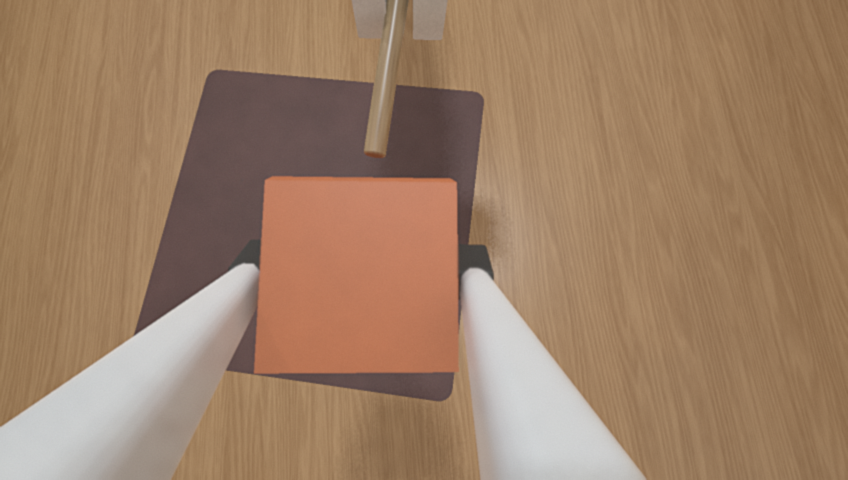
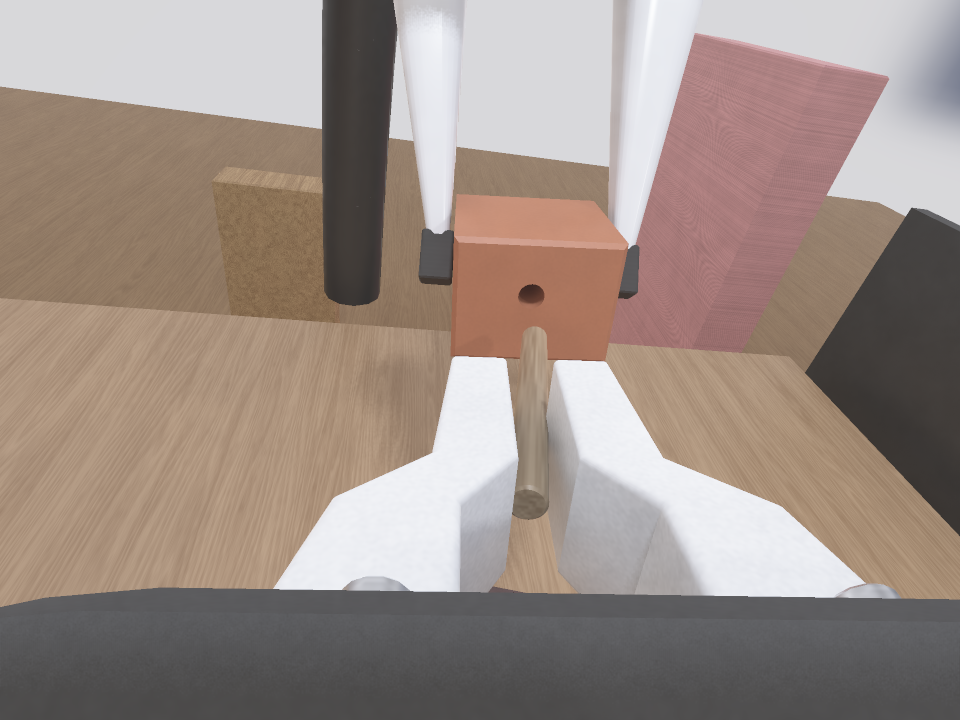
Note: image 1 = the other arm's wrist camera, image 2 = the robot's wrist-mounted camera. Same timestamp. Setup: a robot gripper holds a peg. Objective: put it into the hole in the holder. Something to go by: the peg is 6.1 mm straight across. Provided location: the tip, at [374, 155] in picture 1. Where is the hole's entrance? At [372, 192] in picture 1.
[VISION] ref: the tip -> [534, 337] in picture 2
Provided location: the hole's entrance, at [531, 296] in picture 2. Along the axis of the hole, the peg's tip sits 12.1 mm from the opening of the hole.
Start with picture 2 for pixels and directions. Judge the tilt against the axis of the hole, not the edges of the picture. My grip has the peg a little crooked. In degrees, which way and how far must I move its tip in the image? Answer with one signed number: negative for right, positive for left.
6°

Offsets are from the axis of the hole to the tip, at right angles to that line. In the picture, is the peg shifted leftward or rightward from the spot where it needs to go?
It's shifted leftward.

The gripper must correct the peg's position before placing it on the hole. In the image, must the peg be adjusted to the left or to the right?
To the right

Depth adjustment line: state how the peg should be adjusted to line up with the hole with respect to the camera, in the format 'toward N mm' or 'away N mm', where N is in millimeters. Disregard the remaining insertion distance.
toward 5.3 mm

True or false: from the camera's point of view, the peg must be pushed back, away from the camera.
False

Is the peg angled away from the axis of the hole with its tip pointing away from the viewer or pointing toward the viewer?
away

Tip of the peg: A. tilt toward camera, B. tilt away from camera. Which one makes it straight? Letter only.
A
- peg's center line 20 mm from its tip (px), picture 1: [384, 86]
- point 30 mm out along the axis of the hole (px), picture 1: [374, 85]
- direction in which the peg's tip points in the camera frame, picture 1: [-0.14, 0.99, -0.05]
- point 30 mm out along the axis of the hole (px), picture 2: [546, 354]
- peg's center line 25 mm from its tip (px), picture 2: [532, 384]
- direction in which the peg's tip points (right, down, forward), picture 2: [0.11, -0.42, 0.90]
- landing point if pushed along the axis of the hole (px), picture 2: [529, 315]
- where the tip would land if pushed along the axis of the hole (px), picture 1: [373, 197]
